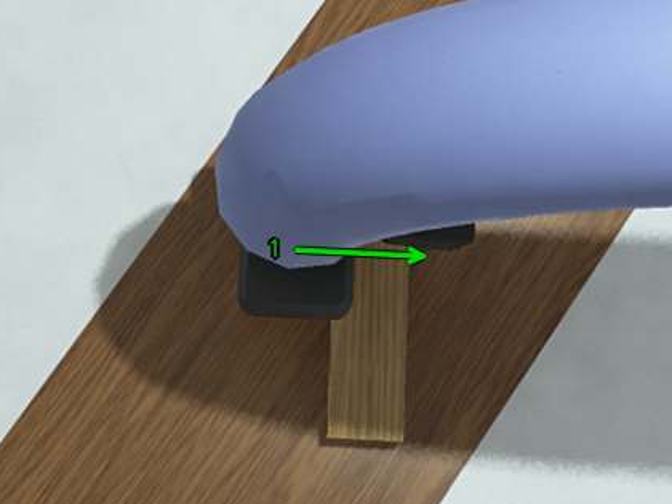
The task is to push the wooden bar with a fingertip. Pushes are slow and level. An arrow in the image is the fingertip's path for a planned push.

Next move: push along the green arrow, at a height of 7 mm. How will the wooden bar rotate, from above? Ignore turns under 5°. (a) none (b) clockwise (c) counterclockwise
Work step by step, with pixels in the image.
The push goes from (296, 250) to (422, 256).
In the image, it goes mostly right.
The center of mass is at (368, 327).
The push's line passes above the center of mass.
Pushing right, above the center of mass, turns it clockwise.
Answer: b
